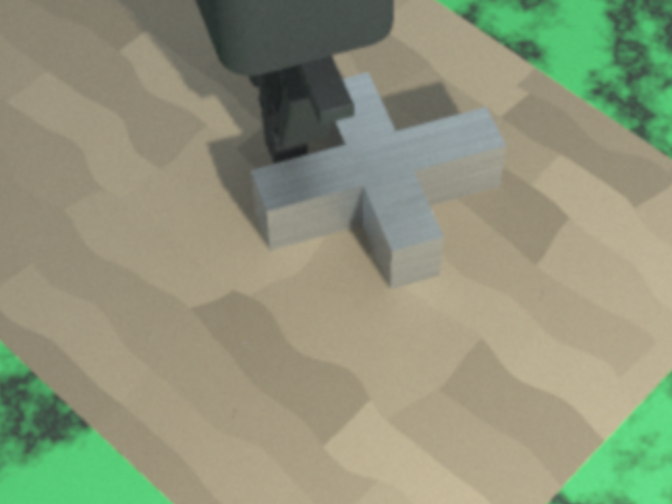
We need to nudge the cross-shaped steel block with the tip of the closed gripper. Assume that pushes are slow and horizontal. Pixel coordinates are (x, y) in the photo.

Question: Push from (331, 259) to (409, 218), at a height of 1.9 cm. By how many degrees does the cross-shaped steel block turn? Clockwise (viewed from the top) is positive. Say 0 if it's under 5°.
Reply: -21
